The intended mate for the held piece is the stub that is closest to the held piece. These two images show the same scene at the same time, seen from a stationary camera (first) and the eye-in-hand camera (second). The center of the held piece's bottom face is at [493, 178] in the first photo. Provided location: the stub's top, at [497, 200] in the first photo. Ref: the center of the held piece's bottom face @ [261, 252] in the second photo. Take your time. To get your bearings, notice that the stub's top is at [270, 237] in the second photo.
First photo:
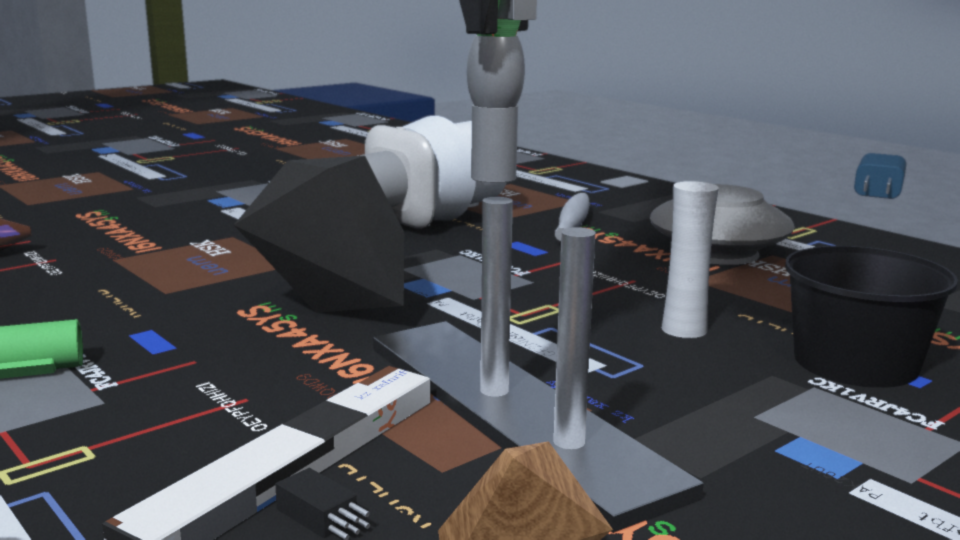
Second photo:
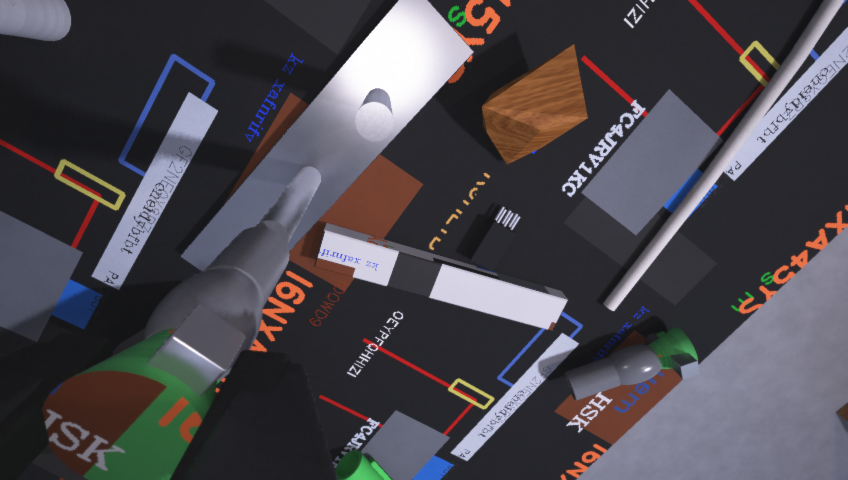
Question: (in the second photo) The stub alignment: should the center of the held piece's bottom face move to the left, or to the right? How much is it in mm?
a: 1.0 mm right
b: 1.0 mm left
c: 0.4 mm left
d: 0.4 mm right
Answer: a
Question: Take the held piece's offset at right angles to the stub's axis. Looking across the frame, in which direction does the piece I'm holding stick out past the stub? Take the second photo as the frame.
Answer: To the left.
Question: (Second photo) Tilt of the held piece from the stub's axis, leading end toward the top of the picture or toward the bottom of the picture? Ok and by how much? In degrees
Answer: 0°
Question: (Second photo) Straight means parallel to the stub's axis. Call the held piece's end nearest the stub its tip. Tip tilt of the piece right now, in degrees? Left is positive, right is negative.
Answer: -2°
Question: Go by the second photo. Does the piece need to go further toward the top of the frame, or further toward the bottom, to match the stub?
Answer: Further toward the top
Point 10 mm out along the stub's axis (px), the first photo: [498, 168]
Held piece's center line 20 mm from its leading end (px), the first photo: [494, 113]
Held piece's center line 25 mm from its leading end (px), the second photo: [223, 303]
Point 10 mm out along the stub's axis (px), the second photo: [260, 252]
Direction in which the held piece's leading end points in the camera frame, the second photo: [-0.04, -0.37, 0.93]
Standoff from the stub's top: 6.6 mm
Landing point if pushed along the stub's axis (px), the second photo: [267, 242]
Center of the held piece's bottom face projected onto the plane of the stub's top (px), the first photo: [493, 199]
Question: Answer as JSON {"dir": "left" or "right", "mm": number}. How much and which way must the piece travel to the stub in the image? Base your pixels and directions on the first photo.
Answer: {"dir": "right", "mm": 1.4}
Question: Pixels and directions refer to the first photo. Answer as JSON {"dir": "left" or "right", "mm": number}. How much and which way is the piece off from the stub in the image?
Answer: {"dir": "left", "mm": 1.4}
